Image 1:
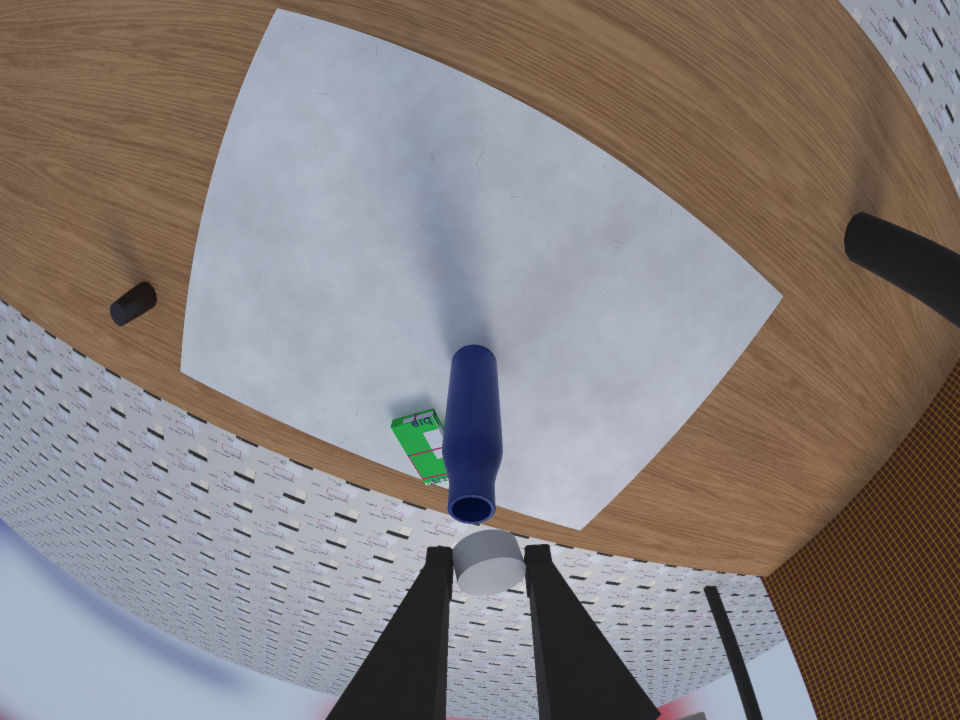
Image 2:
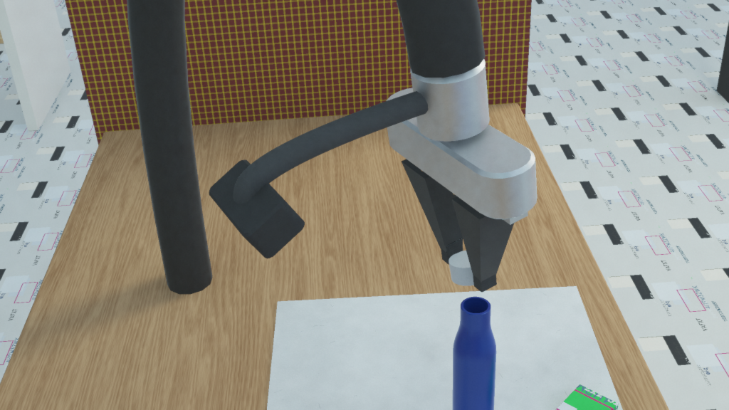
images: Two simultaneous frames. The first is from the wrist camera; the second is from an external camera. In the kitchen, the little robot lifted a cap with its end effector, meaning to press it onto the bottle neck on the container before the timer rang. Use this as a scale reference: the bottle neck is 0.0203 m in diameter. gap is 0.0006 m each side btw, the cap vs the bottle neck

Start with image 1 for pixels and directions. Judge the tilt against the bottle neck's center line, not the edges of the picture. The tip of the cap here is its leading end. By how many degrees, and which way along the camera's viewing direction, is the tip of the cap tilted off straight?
2° away from the camera
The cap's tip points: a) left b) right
a
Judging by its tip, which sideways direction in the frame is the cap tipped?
Left
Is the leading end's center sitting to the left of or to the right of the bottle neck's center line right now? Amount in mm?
Right, 5 mm
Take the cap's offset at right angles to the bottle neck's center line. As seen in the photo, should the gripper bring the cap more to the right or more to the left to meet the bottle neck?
It should bring it more to the left.
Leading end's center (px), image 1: [484, 549]
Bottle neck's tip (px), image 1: [471, 510]
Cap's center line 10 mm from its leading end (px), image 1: [490, 570]
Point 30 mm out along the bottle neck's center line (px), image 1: [470, 570]
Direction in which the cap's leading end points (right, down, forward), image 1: [-0.22, -0.47, 0.86]
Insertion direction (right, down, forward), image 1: [-0.02, -0.51, 0.86]
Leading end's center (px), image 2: [470, 276]
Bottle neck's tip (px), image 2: [475, 305]
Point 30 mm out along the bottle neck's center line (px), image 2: [476, 269]
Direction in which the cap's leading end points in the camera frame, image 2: [0.17, 0.91, 0.37]
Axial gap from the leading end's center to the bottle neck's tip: 21 mm
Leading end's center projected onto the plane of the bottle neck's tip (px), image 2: [470, 301]
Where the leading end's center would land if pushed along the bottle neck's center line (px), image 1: [484, 508]
